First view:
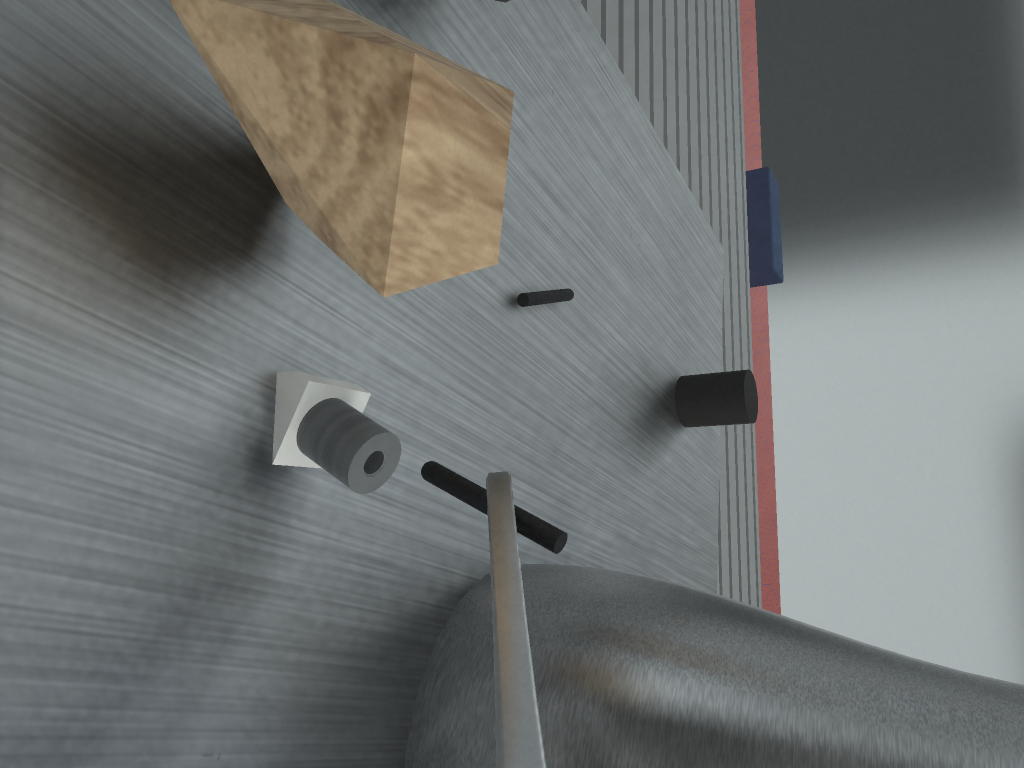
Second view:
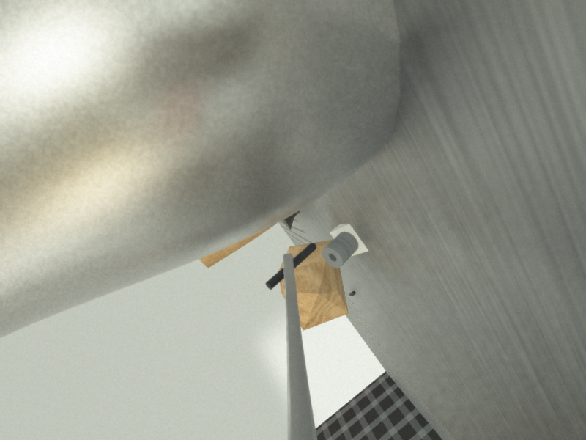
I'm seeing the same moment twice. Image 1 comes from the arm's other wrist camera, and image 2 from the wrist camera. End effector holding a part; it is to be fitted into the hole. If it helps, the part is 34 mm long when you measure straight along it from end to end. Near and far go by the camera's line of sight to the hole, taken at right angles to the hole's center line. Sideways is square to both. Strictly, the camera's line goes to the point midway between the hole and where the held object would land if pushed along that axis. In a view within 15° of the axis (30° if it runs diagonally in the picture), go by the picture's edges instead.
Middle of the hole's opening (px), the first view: (375, 463)
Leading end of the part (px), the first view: (424, 467)
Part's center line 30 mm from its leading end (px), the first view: (544, 534)
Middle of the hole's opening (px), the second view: (332, 257)
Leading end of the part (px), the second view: (315, 244)
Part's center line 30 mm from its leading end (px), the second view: (273, 281)
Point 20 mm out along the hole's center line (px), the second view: (308, 281)
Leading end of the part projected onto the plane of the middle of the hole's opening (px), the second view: (318, 241)
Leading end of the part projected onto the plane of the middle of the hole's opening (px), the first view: (414, 460)

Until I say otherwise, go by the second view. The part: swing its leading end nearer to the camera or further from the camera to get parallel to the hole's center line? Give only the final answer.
Further

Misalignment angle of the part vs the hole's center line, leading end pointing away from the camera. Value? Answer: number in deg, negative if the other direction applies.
-4.0

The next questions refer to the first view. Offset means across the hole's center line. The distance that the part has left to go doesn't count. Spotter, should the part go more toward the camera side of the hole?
Yes

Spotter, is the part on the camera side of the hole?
No
